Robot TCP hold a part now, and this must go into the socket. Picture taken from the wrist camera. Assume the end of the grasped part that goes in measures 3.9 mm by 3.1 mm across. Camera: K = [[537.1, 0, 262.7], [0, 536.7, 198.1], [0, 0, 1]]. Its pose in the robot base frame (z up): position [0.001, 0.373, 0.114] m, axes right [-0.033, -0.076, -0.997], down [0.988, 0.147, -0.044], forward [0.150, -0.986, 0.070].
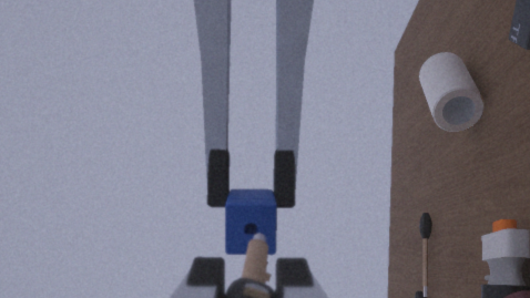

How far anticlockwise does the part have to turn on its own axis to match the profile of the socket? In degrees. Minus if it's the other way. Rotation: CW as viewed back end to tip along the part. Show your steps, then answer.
Across its tip, its midline runs from (253, 237) to (265, 241)
Matched to the socket, that would run from (253, 239) to (265, 239)
So it's rolled about 18° clockwise
=> 18

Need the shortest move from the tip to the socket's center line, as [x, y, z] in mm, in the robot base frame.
[-2.8, 0.3, 2.7]

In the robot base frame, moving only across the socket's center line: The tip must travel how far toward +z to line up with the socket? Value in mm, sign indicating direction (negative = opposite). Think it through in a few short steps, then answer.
Move to the right ≈ -2.6 mm, along [-0.03, -0.10, -0.99]
Move toward the bottom of the picture ≈ -2.9 mm, along [1.00, -0.01, -0.03]
z: -2.6 × -0.99 + -2.9 × -0.03 = 2.7 mm
=> 2.7

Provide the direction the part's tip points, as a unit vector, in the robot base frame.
[-0.01, -1.00, 0.05]

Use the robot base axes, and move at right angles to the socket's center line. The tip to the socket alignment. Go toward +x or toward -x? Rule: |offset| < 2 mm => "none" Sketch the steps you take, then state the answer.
Move to the right ≈ -2.6 mm, along [-0.03, -0.10, -0.99]
Move toward the bottom of the picture ≈ -2.9 mm, along [1.00, -0.01, -0.03]
x: -2.6 × -0.03 + -2.9 × 1.0 = -2.8 mm
=> -x

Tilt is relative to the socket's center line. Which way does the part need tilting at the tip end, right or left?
Left

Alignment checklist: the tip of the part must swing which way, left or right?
left

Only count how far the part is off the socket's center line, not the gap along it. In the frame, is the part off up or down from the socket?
down

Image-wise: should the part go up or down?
Up

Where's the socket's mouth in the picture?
(250, 229)

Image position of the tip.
(259, 239)

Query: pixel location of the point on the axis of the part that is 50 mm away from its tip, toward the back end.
(251, 292)

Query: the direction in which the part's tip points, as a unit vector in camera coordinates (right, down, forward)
[0.03, -0.16, 0.99]

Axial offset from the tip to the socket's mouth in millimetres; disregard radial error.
Can't tell exactly from nearly end-on: probably 0 to 6 mm. A look from the side would settle it.

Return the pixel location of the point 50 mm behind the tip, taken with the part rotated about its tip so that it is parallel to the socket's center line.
(262, 292)

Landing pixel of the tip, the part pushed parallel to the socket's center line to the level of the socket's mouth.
(259, 238)
